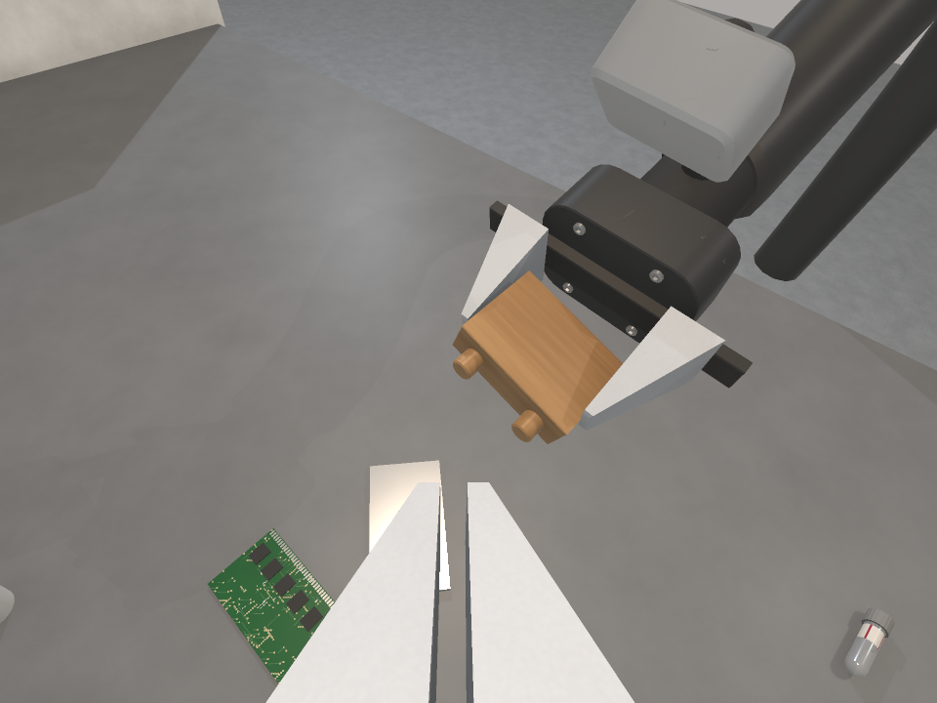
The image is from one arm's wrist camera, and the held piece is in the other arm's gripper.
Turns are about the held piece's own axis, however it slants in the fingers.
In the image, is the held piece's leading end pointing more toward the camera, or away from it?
toward
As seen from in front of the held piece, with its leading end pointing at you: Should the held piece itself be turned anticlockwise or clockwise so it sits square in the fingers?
anticlockwise
